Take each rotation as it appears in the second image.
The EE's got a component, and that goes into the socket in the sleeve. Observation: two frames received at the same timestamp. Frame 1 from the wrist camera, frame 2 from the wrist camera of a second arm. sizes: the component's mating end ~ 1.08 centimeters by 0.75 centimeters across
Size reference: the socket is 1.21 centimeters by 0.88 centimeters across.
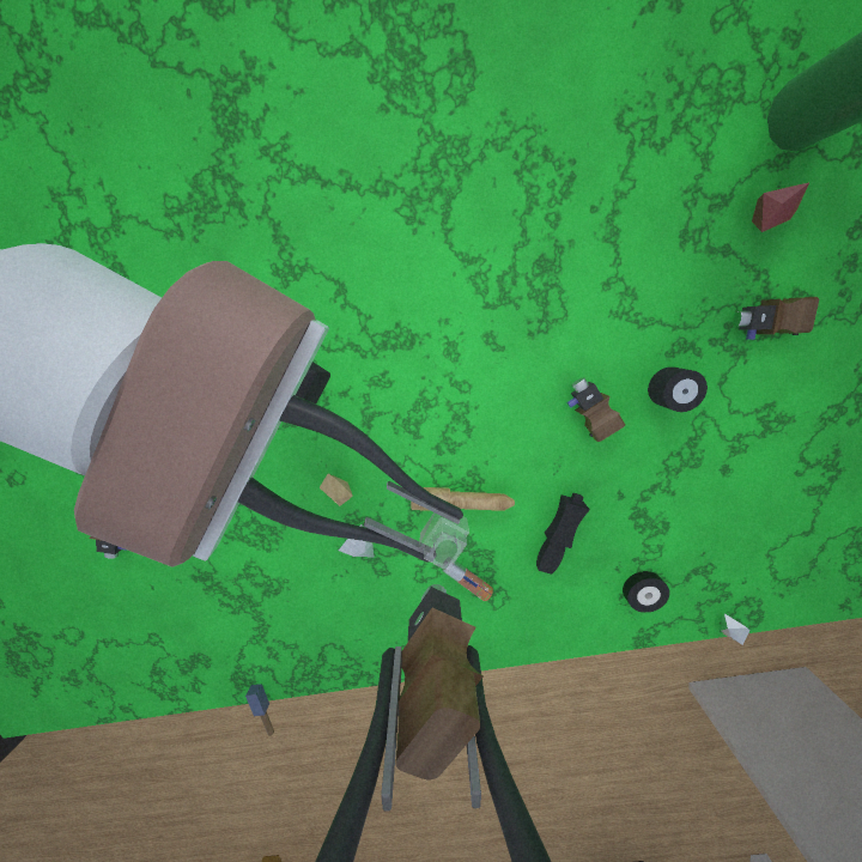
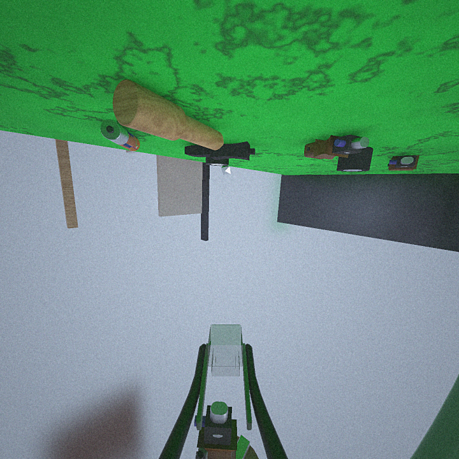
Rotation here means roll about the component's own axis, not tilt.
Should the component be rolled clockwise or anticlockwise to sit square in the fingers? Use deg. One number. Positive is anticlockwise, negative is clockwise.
-31.0
